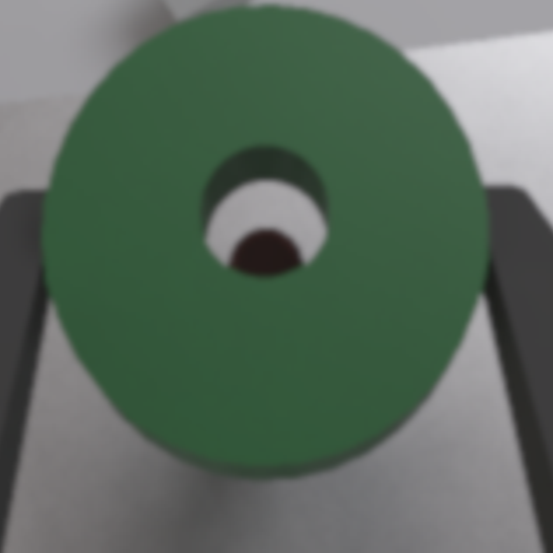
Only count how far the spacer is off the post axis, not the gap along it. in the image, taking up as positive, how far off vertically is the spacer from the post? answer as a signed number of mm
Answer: +1 mm
